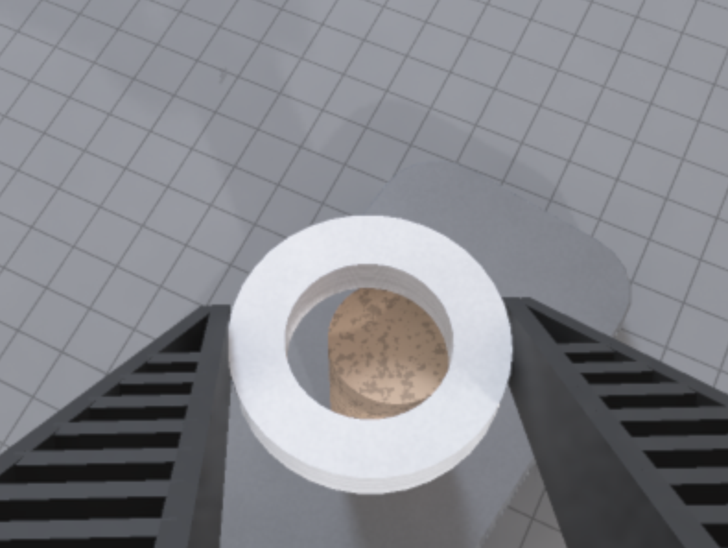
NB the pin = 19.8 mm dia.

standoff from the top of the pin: 0.2 mm

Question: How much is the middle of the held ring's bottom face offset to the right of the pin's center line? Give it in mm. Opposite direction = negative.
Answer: -3.8

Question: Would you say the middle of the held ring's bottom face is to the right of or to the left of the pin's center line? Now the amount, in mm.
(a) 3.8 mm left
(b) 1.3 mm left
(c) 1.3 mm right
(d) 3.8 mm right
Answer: a
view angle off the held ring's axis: 22°
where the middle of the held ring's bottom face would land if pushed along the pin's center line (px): (367, 361)

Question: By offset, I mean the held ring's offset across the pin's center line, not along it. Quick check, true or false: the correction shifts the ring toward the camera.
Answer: False

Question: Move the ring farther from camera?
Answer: Yes
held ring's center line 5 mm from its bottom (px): (368, 347)

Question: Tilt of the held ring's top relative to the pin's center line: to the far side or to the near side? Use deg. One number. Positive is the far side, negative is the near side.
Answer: 0
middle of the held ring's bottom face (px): (367, 360)
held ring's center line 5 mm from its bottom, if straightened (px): (368, 347)
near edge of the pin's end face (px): (390, 403)
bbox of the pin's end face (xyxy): [327, 279, 462, 403]
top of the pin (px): (394, 340)
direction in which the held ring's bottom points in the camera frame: [0.05, 0.45, 0.89]
